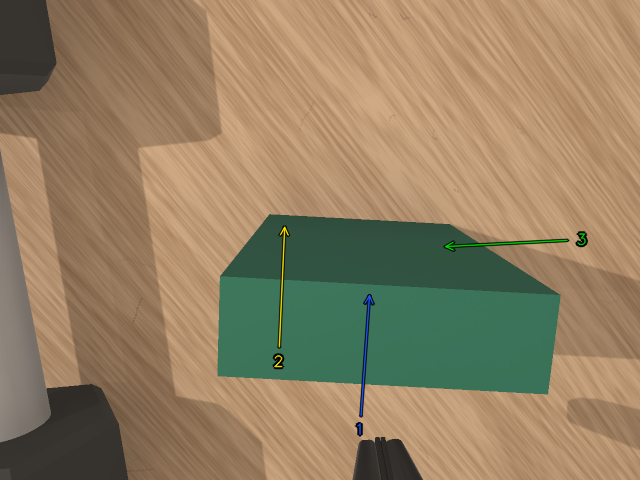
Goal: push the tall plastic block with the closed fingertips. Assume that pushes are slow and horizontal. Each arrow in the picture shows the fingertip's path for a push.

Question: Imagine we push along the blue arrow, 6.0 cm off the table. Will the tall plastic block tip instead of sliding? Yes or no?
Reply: Yes
